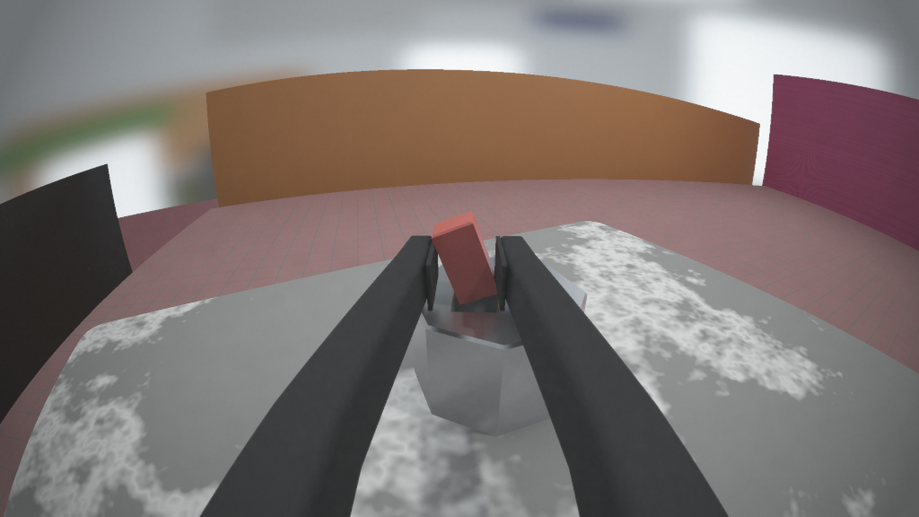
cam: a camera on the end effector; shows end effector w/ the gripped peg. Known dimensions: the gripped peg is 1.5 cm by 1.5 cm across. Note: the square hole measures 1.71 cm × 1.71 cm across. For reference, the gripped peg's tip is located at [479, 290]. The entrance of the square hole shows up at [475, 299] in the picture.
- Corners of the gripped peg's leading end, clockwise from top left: [463, 288], [495, 277], [497, 293], [462, 305]
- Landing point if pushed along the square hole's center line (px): [479, 297]
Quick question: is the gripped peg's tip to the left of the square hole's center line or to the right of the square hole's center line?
Right
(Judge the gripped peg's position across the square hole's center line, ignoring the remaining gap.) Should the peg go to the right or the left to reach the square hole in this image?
The left
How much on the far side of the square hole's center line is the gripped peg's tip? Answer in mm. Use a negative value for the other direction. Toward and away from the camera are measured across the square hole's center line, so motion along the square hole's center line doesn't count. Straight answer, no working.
2.3
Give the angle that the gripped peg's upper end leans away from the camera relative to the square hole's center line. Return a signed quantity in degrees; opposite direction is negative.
0
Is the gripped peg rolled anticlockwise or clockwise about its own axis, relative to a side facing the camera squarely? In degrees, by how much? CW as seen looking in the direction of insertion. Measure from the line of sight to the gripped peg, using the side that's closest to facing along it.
Clockwise, 8°
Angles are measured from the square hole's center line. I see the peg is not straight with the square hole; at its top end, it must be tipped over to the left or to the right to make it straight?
It must be tipped to the right.
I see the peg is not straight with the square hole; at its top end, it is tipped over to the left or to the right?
It is tipped to the left.
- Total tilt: 21°
